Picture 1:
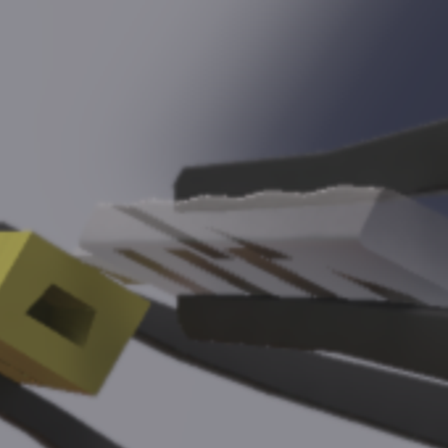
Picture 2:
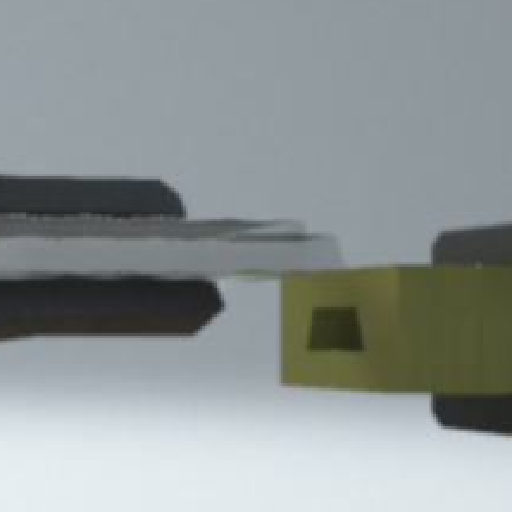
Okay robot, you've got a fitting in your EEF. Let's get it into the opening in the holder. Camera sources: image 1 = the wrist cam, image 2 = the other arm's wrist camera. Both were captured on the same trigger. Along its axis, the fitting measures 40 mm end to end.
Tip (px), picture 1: [101, 254]
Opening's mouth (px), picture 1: [64, 313]
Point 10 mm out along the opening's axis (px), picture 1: [126, 318]
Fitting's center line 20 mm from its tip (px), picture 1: [244, 254]
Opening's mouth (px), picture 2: [334, 329]
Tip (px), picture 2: [320, 256]
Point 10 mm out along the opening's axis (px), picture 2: [243, 329]
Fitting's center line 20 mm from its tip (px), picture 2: [136, 254]
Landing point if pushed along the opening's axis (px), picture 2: [331, 256]
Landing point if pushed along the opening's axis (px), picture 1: [94, 254]
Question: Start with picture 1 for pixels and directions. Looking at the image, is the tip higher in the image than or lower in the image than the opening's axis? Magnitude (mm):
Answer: 6.6 mm higher
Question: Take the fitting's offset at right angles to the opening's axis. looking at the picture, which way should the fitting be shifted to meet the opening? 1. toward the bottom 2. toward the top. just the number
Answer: 1
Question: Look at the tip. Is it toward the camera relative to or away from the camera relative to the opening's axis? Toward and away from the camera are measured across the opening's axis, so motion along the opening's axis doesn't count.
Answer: Away
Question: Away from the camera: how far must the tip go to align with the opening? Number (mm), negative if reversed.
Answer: -3.3
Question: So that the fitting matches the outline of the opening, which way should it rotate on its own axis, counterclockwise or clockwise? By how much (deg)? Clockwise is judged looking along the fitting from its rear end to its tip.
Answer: 4° clockwise
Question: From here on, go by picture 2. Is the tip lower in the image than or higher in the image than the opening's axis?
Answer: Higher
